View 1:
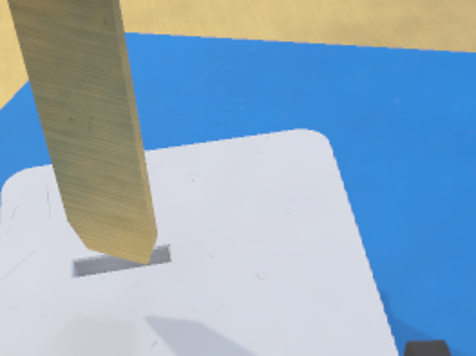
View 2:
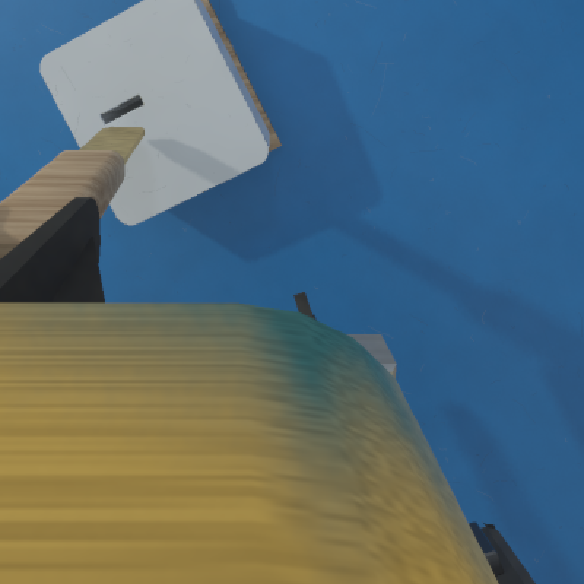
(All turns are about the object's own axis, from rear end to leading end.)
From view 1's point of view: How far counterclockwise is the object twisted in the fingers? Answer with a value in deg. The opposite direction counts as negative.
-1
